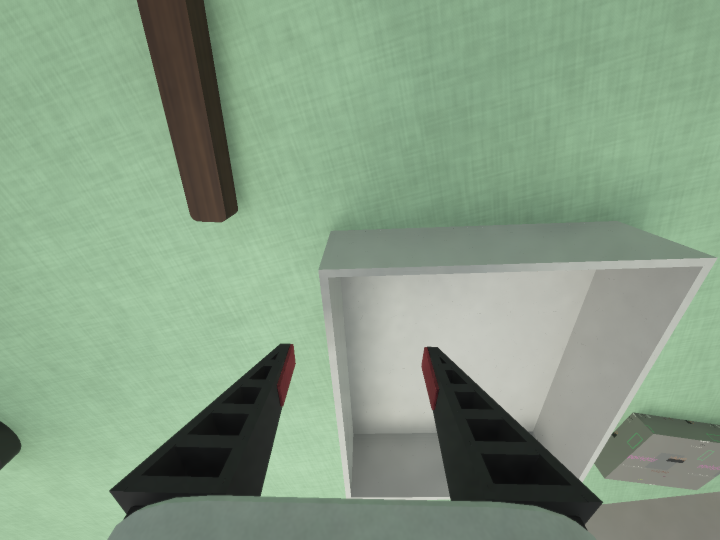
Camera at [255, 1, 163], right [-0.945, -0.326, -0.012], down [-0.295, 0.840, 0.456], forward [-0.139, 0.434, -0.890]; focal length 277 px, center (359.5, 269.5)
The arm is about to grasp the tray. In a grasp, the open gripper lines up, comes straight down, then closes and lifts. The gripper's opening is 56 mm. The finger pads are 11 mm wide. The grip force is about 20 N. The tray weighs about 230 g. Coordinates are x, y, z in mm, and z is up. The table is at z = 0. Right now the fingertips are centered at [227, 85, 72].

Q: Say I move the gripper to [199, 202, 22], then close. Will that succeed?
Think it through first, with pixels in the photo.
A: Open fingertips: [310, 421] and [380, 422]
Their height above the table: 22 mm
Way in: clear.
The fingers overlap it by 31 mm from their tips.
Width at the pads: 4 mm
Once gripped, the pads press on it head-on.
Weight: about 230 g
Center of mass: [459, 368], 99 mm horizontally from the middle of where it's gripped
The pads can hold that.
Answer: Yes

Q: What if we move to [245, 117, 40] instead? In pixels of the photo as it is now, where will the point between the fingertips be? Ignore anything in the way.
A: [312, 345]

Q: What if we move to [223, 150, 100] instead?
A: [320, 503]
